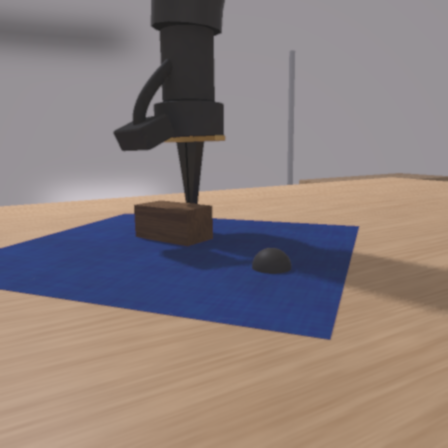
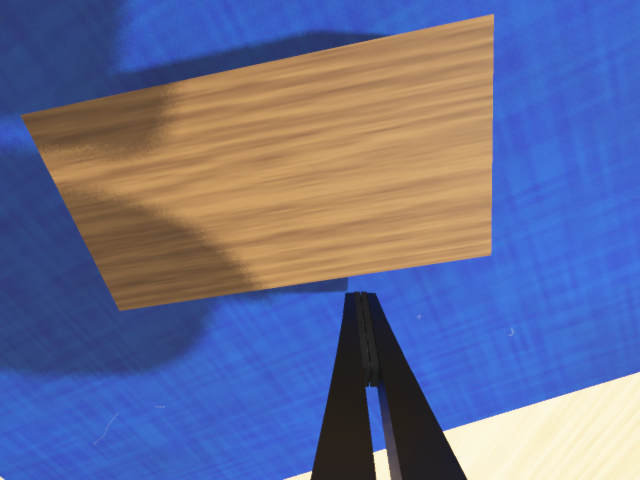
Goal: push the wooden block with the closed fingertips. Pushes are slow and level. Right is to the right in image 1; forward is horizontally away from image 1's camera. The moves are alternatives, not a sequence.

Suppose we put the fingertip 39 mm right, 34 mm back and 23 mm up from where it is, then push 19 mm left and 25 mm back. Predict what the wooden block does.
It slides, and turns clockwise by about 15° (seen from above).

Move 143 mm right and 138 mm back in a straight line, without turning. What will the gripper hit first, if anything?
Nothing

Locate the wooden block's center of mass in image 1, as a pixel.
[173, 221]

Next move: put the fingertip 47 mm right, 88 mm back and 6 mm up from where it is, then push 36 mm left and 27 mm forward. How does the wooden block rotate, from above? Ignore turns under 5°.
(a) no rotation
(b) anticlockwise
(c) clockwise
a

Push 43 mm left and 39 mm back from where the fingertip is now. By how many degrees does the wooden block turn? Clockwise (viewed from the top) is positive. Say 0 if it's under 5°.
-44

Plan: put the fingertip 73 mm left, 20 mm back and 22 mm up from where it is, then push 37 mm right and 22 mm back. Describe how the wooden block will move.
It slides, and turns counterclockwise by about 5° (seen from above).

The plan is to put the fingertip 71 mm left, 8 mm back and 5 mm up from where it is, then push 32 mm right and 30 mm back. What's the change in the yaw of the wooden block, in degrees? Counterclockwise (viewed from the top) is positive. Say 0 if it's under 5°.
7

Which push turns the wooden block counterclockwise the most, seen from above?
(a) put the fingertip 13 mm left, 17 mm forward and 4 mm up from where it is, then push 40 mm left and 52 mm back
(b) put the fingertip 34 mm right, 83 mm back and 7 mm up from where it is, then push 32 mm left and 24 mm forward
(a)

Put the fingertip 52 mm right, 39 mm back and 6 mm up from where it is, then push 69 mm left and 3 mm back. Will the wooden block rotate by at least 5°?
Yes.

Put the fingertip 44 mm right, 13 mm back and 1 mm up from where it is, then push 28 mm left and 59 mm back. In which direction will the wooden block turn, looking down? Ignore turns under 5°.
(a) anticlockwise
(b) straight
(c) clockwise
c

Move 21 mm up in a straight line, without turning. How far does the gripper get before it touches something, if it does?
All the way

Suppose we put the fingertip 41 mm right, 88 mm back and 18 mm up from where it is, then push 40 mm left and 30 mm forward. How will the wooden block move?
It slides along with almost no turn.

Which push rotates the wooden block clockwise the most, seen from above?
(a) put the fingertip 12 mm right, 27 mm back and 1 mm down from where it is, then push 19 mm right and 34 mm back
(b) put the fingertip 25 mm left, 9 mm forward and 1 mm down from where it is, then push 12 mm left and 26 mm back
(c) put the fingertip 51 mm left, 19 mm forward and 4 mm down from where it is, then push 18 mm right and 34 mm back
(a)

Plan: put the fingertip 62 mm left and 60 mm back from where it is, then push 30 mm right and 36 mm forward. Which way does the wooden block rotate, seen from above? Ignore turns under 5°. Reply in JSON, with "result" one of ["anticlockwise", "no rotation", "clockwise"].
{"result": "clockwise"}

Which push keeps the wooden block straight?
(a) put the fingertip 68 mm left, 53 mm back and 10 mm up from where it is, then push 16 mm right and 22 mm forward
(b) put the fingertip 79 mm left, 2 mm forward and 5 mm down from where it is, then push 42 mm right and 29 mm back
(b)

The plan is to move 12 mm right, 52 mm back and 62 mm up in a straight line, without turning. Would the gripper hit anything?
No
